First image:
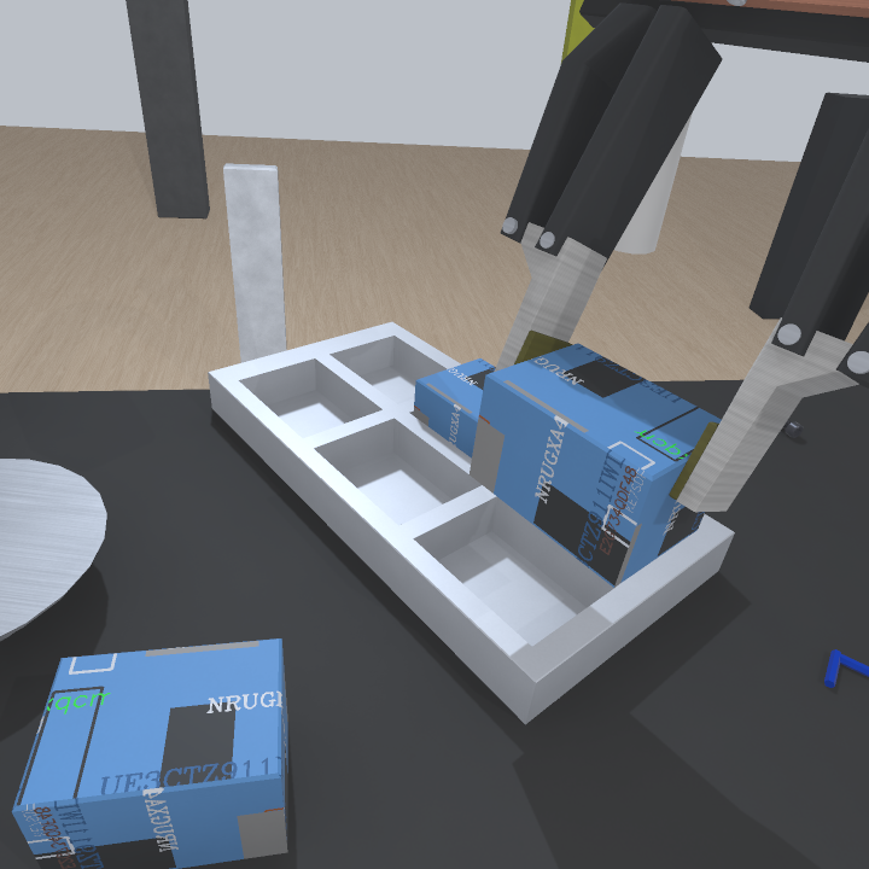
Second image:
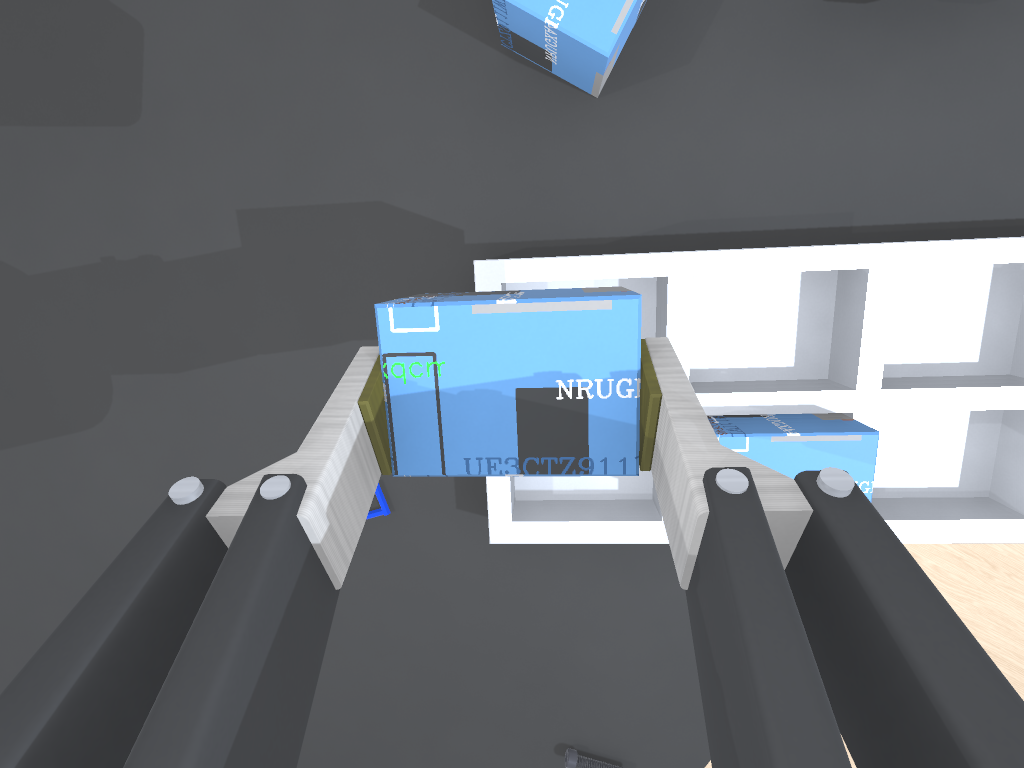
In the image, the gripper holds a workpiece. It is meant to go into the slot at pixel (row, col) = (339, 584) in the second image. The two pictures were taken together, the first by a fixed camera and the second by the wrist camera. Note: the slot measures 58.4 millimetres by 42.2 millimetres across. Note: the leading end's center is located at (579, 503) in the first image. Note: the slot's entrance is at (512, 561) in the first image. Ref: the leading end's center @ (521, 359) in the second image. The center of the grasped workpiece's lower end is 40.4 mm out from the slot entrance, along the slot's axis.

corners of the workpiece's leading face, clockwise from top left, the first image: (472, 477), (554, 440), (692, 531), (612, 586)
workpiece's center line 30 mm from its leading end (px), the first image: (604, 419)
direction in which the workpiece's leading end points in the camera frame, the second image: [0.09, -0.23, 0.97]
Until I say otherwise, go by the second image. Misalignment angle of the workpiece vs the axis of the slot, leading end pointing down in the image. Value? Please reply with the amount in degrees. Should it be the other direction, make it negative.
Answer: -1
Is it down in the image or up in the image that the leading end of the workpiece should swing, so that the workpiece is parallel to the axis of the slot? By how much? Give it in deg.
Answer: down, 1°
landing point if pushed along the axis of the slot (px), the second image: (528, 340)
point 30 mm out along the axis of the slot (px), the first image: (525, 494)
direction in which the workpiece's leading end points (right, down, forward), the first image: [-0.10, 0.82, 0.56]
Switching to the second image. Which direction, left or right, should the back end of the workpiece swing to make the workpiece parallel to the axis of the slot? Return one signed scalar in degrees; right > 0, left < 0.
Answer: 1
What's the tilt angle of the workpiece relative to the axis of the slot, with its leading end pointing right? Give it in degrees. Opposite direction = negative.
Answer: 1
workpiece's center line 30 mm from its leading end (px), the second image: (511, 385)
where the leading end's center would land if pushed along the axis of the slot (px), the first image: (556, 598)
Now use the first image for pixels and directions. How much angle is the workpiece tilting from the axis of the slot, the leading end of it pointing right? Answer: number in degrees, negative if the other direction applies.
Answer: -2
